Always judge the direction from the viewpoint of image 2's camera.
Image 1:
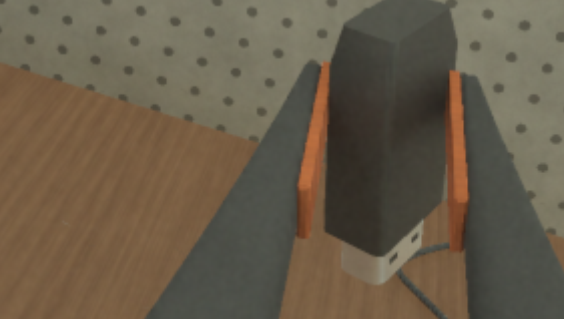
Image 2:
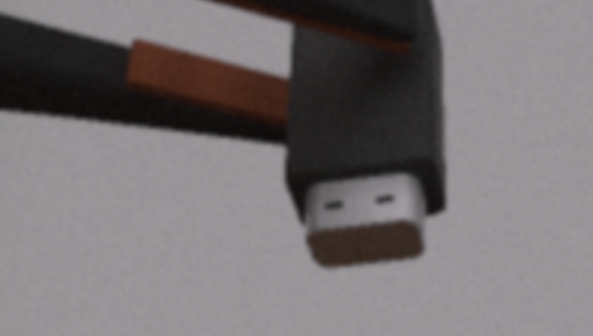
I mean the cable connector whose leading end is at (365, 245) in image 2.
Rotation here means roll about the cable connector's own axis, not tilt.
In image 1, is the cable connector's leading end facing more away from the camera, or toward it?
Away

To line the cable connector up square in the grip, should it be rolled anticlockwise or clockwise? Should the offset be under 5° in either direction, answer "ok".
Clockwise

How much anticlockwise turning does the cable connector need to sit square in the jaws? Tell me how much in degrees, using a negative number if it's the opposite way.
-31
